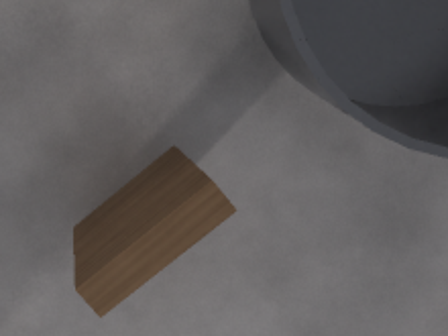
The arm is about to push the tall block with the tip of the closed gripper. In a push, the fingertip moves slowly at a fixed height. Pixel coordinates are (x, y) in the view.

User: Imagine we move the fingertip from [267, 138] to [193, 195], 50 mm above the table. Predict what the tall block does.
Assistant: It slides along with almost no turn.
